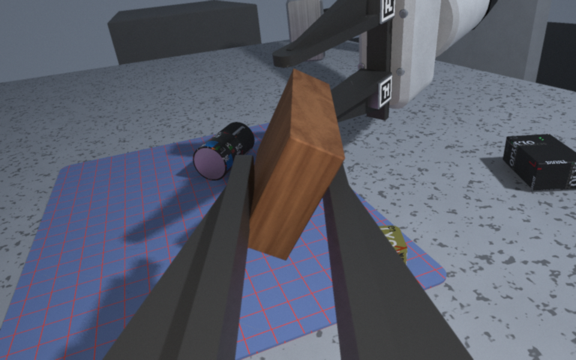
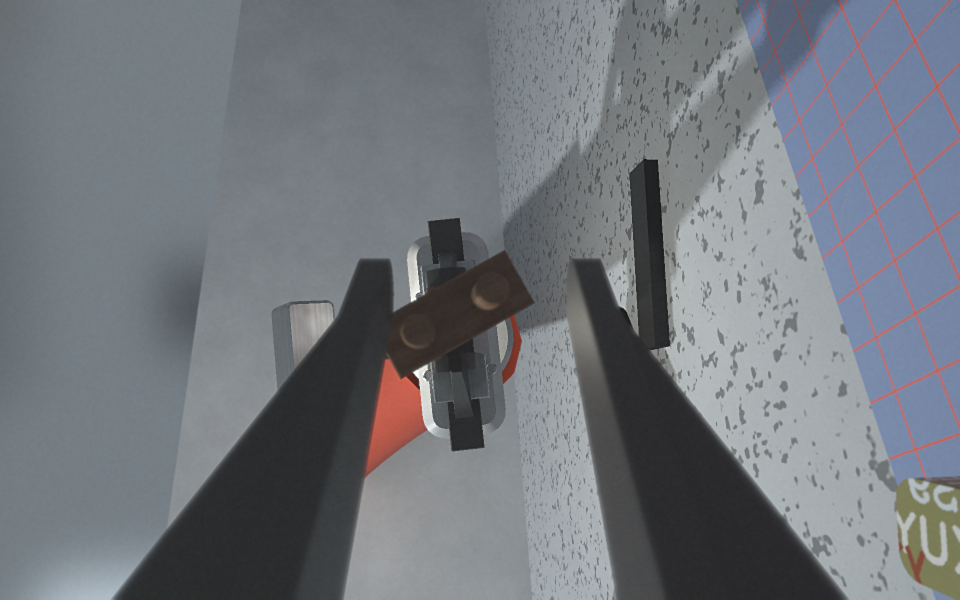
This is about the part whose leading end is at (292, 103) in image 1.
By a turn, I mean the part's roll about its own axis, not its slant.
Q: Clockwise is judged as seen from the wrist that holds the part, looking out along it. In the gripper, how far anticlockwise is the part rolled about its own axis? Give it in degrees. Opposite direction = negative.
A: -23
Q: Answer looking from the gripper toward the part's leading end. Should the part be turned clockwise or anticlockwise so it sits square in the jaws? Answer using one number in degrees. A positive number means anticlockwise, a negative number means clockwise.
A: 23
